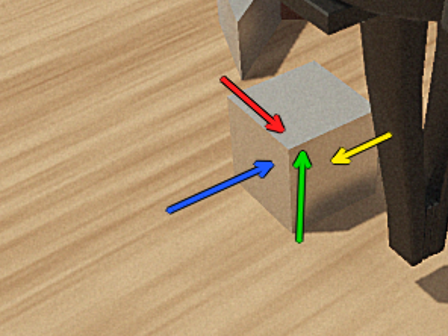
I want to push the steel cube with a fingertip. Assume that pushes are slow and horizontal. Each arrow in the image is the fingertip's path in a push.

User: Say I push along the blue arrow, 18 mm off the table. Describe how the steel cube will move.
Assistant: It slides along with almost no turn.
